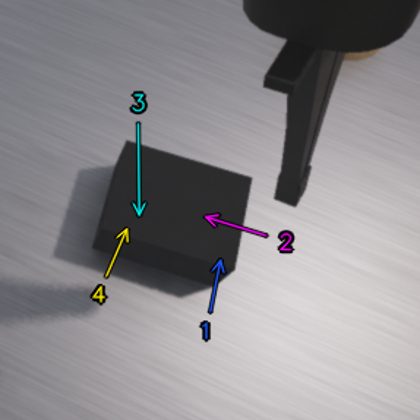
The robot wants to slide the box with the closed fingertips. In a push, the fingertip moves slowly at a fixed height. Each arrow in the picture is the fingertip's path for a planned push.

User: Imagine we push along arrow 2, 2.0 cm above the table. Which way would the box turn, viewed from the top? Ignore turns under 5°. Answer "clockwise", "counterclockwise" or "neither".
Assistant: neither
